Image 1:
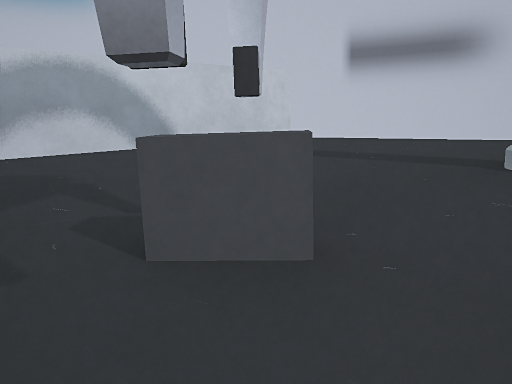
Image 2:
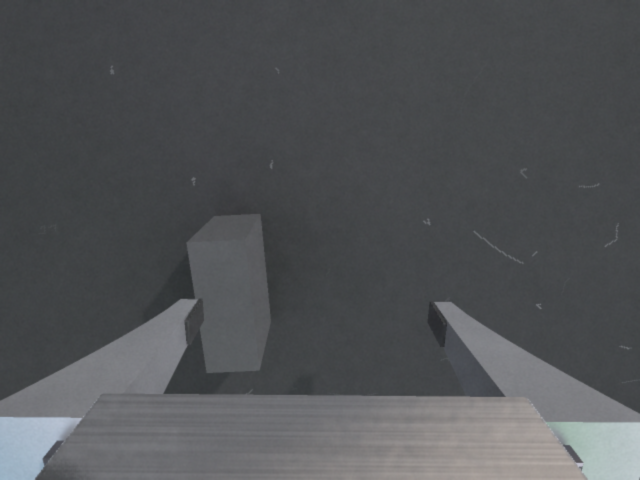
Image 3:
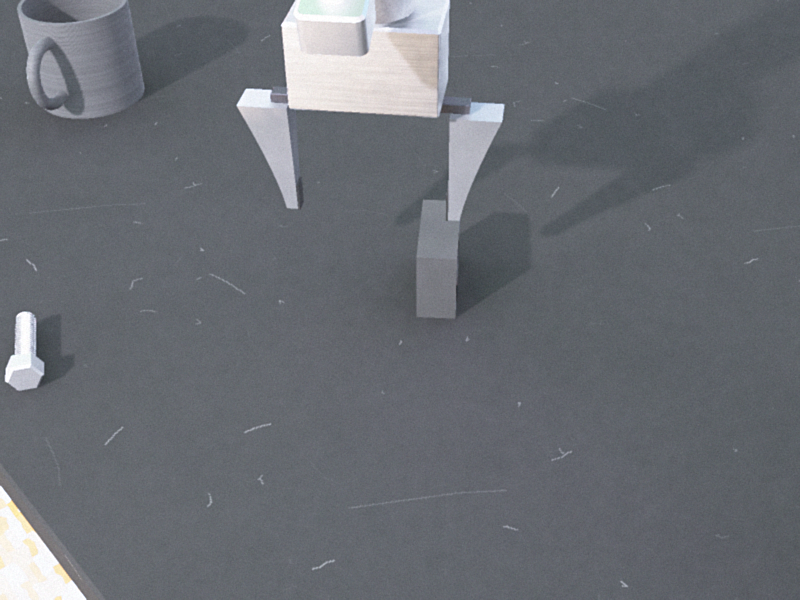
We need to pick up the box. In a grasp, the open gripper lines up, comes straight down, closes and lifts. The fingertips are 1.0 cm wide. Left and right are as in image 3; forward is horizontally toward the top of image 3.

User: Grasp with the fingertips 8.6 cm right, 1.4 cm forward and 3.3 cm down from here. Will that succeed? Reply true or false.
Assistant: false
